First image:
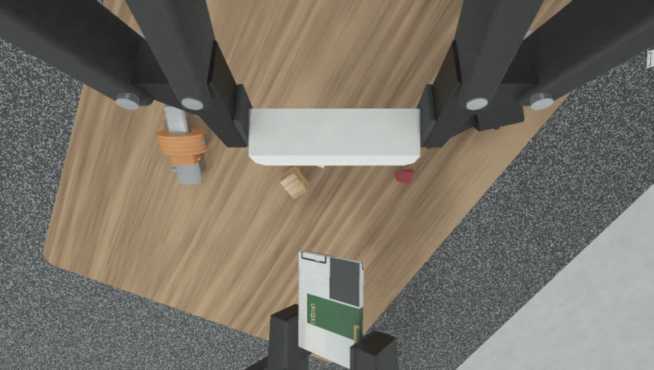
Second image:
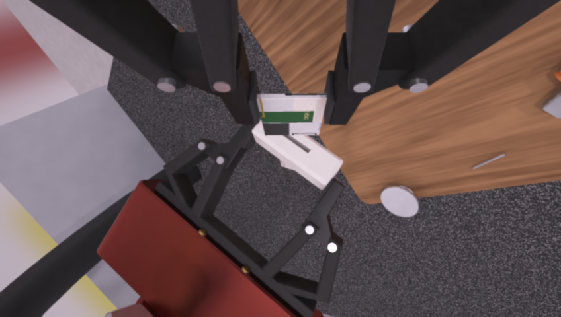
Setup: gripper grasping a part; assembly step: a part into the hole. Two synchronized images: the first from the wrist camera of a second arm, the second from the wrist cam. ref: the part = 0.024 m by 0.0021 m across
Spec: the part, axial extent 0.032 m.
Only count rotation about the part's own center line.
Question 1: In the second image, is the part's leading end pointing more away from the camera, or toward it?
Away
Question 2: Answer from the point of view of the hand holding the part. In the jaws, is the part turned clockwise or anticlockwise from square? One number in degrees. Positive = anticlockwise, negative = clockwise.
0.8
